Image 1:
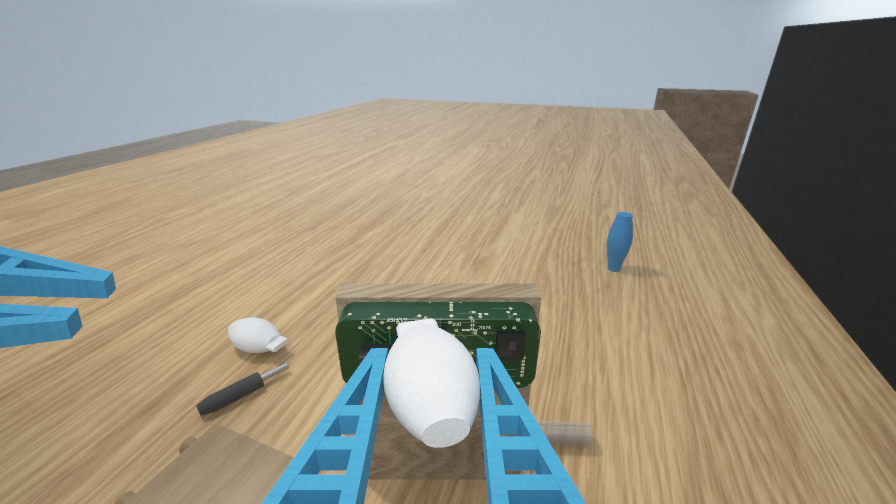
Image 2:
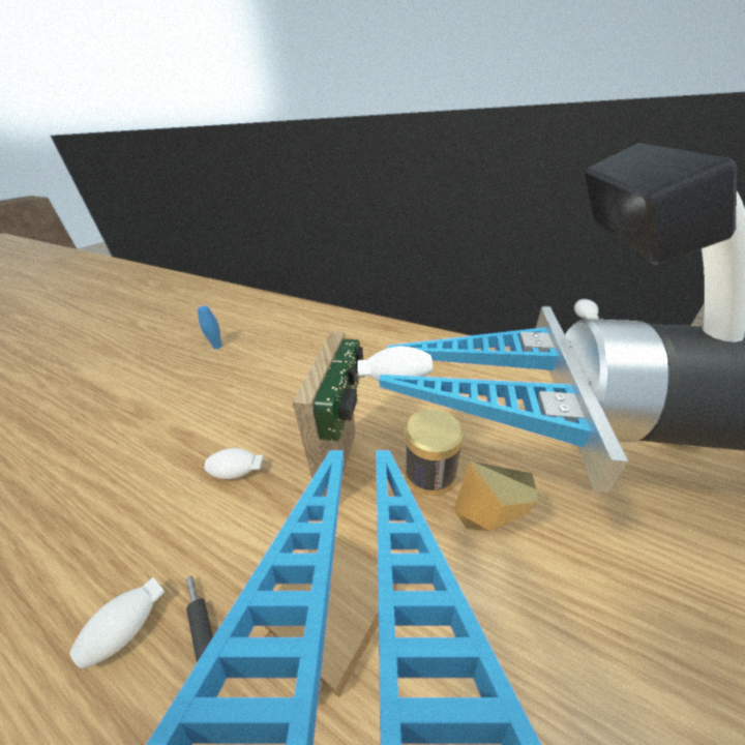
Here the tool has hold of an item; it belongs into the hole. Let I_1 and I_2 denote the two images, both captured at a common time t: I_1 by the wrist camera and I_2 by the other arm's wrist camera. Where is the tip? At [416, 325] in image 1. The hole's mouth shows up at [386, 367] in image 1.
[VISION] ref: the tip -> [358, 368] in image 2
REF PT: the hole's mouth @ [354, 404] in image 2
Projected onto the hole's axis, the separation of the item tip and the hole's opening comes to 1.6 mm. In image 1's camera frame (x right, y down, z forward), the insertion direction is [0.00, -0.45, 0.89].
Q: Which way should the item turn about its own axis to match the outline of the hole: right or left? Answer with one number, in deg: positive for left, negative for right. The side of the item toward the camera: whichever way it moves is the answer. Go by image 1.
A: 0.0
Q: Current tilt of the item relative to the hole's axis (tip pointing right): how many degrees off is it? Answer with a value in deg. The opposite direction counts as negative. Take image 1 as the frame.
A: -12.8
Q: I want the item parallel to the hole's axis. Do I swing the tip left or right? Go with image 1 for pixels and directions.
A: right
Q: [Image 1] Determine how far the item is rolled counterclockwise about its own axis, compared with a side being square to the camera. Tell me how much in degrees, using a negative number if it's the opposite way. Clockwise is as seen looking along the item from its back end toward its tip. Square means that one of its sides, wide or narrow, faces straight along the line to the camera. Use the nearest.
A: -10.5
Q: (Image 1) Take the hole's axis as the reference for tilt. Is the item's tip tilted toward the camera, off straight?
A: No.
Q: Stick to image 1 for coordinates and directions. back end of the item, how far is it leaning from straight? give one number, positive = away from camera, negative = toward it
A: -2.7°
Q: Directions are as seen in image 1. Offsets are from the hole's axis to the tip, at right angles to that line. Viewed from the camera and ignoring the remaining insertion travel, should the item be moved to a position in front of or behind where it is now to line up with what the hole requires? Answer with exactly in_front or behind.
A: behind
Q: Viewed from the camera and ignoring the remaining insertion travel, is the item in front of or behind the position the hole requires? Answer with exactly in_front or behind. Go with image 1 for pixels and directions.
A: in_front
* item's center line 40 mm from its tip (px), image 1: [442, 419]
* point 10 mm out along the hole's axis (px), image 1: [382, 388]
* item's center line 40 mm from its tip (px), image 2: [423, 363]
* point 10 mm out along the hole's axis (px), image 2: [370, 406]
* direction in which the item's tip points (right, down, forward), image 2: [-1.00, 0.07, 0.00]
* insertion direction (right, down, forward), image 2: [-0.98, -0.07, 0.17]
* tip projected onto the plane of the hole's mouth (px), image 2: [355, 368]
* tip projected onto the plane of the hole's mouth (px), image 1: [416, 322]
